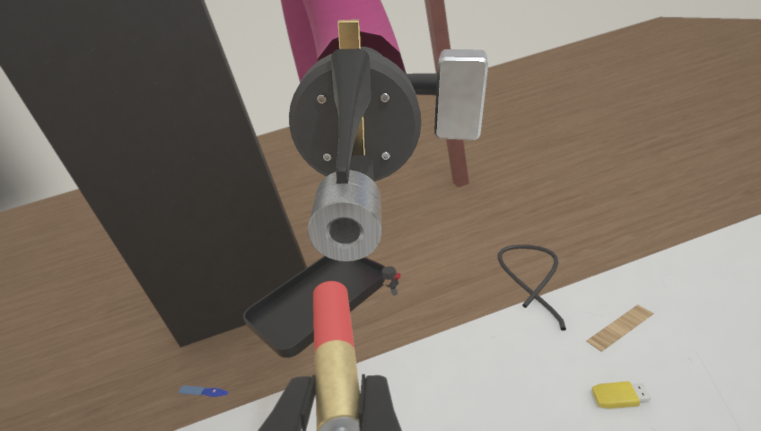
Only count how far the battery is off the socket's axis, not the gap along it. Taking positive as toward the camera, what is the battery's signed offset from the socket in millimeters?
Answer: -3.2 mm
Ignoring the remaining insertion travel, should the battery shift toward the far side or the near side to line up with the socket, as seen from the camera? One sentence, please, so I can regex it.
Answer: It should shift toward the near side.
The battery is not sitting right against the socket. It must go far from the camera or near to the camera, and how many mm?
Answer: Near to the camera, by 3.2 mm.
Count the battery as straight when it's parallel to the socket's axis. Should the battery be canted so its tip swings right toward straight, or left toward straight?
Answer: Right
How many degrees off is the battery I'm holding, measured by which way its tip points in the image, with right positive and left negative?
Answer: -8°
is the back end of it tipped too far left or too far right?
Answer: right
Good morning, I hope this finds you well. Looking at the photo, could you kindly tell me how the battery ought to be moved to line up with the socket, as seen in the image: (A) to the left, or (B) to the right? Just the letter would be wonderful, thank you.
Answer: B
